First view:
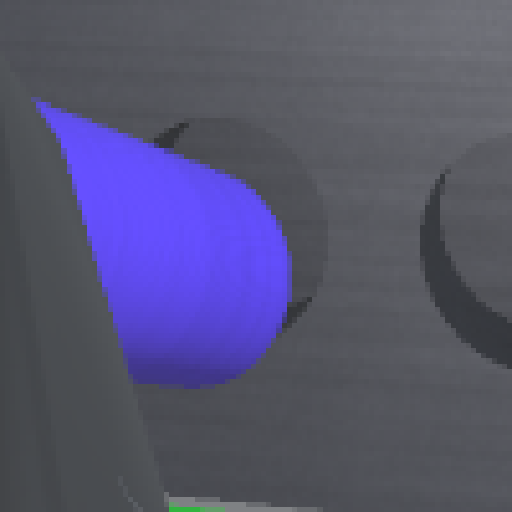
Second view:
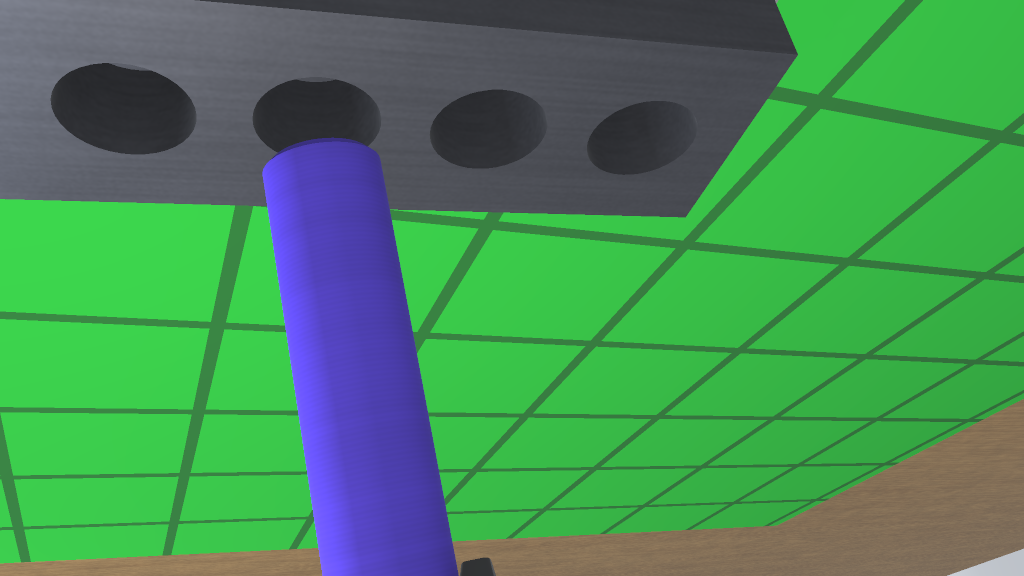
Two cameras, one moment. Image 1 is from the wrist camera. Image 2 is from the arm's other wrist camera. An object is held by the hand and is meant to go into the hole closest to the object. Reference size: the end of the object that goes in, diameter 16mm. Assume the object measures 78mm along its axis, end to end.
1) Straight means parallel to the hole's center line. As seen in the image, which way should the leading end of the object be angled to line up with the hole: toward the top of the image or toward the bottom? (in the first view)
top

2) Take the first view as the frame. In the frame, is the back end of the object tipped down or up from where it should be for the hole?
up

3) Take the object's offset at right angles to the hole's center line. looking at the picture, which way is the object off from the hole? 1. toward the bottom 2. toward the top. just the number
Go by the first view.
1

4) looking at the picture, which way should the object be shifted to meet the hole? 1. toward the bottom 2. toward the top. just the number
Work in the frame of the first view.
2

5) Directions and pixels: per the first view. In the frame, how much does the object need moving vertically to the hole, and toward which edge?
2.0 mm, toward the top edge

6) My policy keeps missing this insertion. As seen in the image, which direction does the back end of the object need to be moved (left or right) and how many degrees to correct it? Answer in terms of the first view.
Right, 7 degrees

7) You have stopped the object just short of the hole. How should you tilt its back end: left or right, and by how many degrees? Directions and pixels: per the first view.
Right, 7°
